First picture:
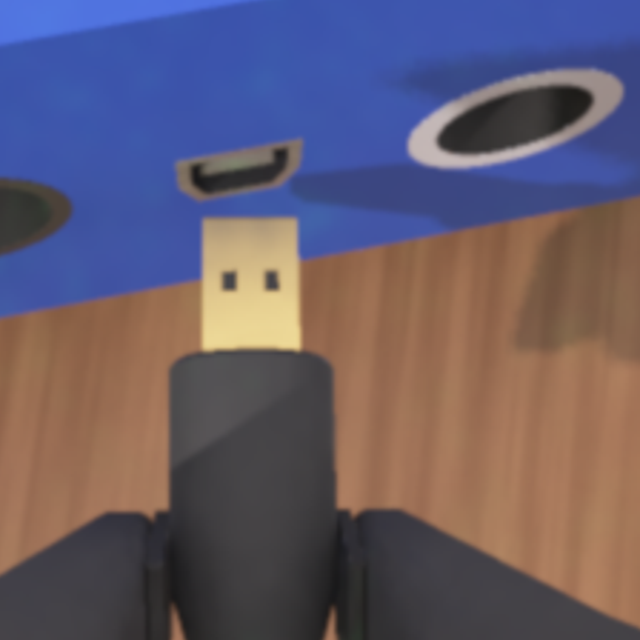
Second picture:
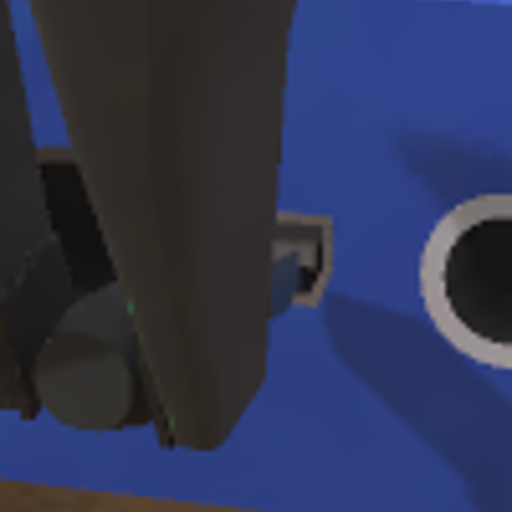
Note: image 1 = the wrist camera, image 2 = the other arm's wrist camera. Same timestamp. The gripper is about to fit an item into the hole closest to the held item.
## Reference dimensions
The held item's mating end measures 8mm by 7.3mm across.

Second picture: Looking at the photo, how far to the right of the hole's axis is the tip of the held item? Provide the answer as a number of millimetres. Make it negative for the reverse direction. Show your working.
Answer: Tip at (267, 272), hole at (283, 257)
Gap along the axis ≈ 5.4 mm
Pushed straight in, it lands at (282, 257)
Its miss has a component of 1.8 px left
Scale that way ≈ 8.91 px/mm
Offset = 1.8 / 8.91 = 0.2 mm
=> -0.2
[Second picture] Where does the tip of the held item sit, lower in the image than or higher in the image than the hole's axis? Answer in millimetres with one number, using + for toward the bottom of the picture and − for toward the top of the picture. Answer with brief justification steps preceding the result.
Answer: Tip at (267, 272), hole at (283, 257)
Gap along the axis ≈ 5.4 mm
Pushed straight in, it lands at (282, 257)
Its miss has a component of 0.0 px toward the top of the picture
Scale that way ≈ 8.89 px/mm
Offset = 0.0 / 8.89 = 0.0 mm
=> 0.0
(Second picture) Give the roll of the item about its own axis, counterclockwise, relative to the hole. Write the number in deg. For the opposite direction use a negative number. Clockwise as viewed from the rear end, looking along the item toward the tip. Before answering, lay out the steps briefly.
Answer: Across its tip, its midline runs from (266, 305) to (268, 239)
Matched to the hole, that would run from (266, 305) to (268, 239)
So it's rolled about 0°
=> 0
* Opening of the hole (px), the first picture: (239, 172)
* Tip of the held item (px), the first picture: (249, 230)
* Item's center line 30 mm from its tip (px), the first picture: (253, 575)
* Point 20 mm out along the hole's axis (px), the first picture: (285, 390)
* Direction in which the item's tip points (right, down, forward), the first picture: [-0.02, -0.98, 0.18]
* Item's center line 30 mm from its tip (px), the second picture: (120, 359)
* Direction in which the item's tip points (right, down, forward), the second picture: [0.36, -0.15, 0.92]
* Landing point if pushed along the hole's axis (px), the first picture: (237, 172)
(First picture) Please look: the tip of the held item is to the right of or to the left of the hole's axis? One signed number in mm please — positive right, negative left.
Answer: -0.2
